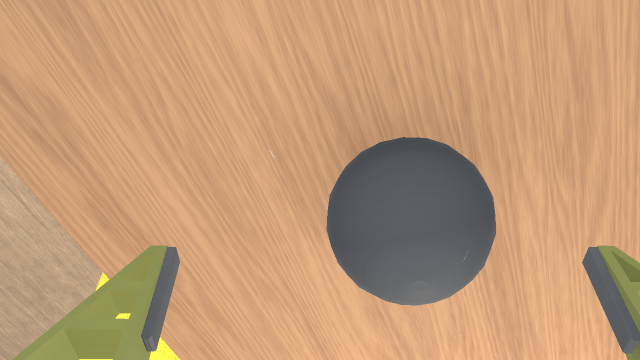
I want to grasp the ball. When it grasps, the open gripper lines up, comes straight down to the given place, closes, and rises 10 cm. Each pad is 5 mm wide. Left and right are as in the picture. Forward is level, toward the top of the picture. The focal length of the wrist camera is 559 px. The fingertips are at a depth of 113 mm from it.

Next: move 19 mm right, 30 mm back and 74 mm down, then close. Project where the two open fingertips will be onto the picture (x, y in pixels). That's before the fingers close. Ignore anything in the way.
(293, 152) and (537, 151)

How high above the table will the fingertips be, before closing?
30 mm

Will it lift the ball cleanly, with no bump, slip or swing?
No

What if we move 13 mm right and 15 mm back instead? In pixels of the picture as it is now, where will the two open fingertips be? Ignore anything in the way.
(249, 299) and (624, 300)

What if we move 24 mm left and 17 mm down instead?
(87, 196) and (449, 196)
